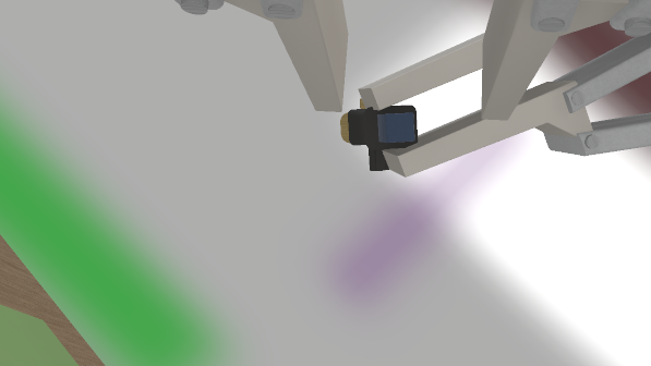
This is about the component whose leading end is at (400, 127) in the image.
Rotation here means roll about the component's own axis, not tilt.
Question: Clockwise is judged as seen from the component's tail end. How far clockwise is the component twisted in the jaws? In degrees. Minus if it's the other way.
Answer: -19
